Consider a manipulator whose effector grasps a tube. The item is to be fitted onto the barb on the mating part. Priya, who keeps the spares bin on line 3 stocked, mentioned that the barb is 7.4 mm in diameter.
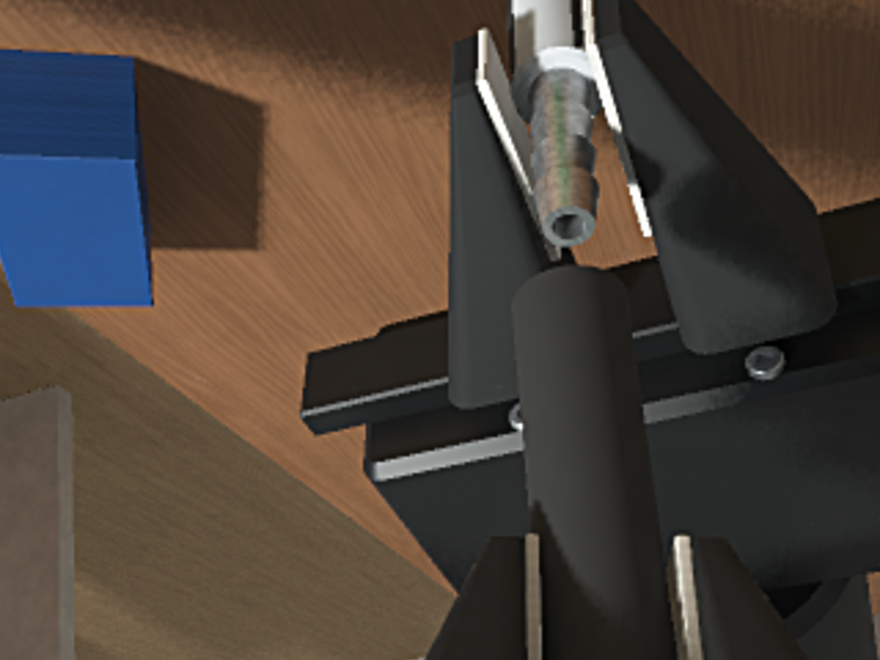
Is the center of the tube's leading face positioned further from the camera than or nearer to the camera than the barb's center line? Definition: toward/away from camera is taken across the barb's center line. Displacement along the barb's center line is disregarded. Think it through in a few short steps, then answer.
Leading end at x=569, y=300, barb at x=568, y=226
Gap along the axis ≈ 12.0 mm
Pushed straight on, it lands at x=563, y=217
Its miss has a component of 9.9 px nearer to the camera
Scale that way ≈ 7.02 px/mm
Offset = 9.9 / 7.02 = 1.4 mm
Answer: nearer
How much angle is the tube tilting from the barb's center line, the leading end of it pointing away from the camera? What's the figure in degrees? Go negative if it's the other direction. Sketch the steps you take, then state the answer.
Leading end at x=569, y=300
30 mm back along its center line: x=599, y=567
If it were straight, that would be at x=586, y=553
The difference has a component of 16.8 px further from the camera
At about 5.54 px/mm, that's 16.8 / 5.54 = 3.0 mm
Its rear end leans asin(3.0 / 30) = 6° that way, so its leading end points nearer to the camera
Answer: -6
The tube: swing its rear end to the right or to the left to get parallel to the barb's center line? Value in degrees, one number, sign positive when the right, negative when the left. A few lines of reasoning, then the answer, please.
Leading end at x=569, y=300
30 mm back along its center line: x=599, y=567
If it were straight, that would be at x=586, y=553
The difference has a component of 12.1 px to the right
At about 11.17 px/mm, that's 12.1 / 11.17 = 1.1 mm
Its rear end leans asin(1.1 / 30) = 2° that way, so its leading end points to the left
Answer: -2
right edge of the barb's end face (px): x=595, y=224
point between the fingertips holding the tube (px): x=601, y=562
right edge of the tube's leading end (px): x=627, y=293
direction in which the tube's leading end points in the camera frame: [-0.06, -0.91, 0.42]
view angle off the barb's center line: 43°
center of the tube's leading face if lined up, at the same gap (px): x=574, y=309
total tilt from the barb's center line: 6°
